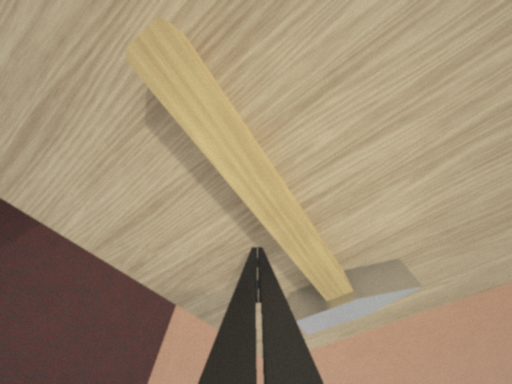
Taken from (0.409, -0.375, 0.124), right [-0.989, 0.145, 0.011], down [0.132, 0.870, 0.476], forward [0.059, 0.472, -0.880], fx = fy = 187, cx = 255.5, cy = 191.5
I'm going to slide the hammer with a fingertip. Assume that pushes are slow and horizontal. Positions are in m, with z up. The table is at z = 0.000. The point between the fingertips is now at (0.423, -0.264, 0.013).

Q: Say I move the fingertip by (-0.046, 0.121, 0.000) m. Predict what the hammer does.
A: It slides, and turns counterclockwise by about 45° (seen from above).
